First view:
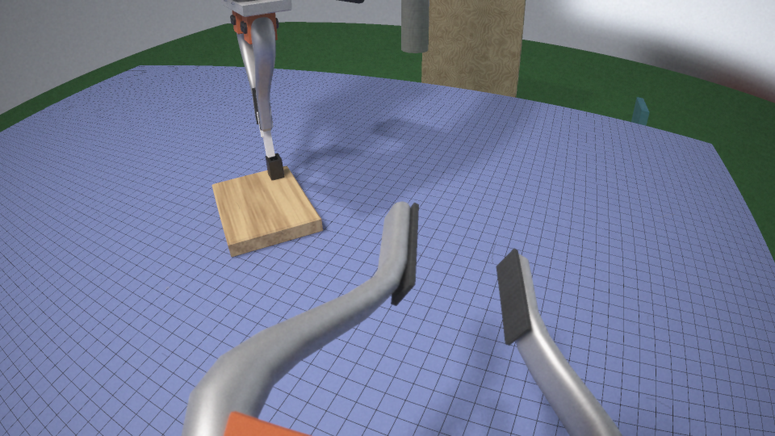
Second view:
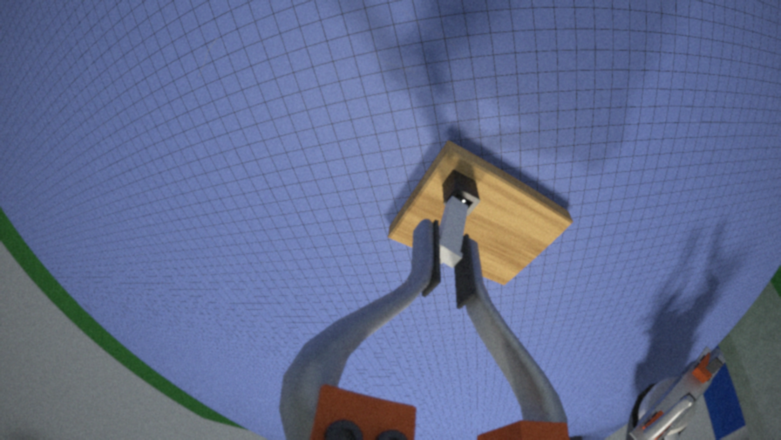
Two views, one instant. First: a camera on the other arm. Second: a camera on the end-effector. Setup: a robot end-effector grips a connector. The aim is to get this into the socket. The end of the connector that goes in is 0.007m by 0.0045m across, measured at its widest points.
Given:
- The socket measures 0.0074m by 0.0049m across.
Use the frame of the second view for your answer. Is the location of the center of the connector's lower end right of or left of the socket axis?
left
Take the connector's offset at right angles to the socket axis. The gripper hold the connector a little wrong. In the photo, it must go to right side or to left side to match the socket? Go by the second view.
Right side
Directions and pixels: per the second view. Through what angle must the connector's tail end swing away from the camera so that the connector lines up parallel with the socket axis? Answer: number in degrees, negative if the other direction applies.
9
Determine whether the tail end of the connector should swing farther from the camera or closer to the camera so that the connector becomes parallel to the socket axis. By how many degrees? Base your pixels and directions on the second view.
9° farther
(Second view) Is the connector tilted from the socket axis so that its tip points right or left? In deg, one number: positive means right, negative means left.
10
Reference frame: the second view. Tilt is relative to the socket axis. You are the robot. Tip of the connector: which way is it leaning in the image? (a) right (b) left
a
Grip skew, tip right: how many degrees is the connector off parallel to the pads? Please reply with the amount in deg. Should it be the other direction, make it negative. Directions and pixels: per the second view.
13
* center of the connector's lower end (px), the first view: (270, 156)
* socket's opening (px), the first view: (273, 157)
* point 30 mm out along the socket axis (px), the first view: (267, 113)
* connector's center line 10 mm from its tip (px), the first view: (267, 140)
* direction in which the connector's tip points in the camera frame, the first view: [0.11, 0.92, 0.39]
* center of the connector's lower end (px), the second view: (456, 204)
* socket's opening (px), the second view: (461, 202)
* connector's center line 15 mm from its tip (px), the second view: (451, 228)
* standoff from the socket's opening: 0.9 mm
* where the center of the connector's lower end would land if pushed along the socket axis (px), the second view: (456, 203)
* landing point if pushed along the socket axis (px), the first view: (270, 157)
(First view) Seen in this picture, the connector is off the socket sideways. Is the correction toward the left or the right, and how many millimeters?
Toward the right, 1.6 mm
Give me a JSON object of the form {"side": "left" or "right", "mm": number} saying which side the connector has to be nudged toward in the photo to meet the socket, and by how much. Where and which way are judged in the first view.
{"side": "right", "mm": 1.6}
